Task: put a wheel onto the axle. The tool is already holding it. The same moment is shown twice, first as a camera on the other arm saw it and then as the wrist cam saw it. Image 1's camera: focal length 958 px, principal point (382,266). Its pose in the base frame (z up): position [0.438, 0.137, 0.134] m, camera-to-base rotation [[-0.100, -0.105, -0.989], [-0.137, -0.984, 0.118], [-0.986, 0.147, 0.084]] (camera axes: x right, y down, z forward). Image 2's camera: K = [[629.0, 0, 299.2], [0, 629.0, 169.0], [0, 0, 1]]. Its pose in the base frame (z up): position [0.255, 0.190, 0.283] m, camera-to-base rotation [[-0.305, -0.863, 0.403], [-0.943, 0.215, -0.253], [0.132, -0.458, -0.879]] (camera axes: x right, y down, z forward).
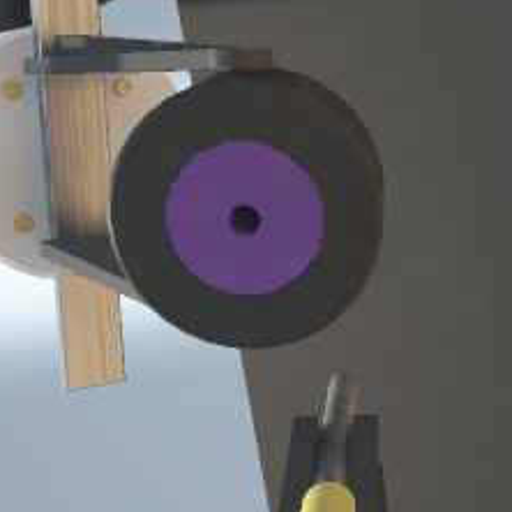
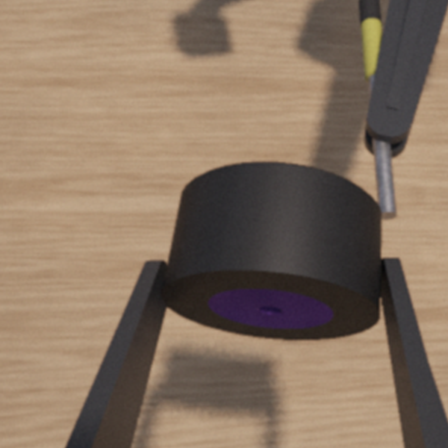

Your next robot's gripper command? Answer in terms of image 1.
Swing the wheel's rear end 5.1° down in the image, pivoting on its leading end. Shift the wheel 1.48 cm right and 2.36 cm down in the image. Then push it straight on.
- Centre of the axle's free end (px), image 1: (344,385)
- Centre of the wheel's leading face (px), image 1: (244,220)
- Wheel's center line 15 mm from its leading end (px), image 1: (257,198)
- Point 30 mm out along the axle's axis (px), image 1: (350,331)
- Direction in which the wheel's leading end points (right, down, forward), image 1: [-0.01, 0.28, -0.96]
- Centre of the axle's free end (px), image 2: (387,215)
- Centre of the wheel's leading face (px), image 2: (281,210)
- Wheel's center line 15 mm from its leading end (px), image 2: (273,280)
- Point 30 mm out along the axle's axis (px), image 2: (399,347)
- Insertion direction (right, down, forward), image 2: [-0.01, -0.86, 0.51]
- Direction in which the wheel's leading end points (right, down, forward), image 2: [0.08, -0.86, 0.50]
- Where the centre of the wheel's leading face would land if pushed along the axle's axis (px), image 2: (281,186)
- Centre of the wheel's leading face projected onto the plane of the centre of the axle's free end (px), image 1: (239,226)

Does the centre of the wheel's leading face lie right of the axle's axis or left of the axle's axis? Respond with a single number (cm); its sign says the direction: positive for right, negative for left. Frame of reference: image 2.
-2.30

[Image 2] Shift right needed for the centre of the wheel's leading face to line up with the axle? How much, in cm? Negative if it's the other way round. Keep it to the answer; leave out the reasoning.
2.30
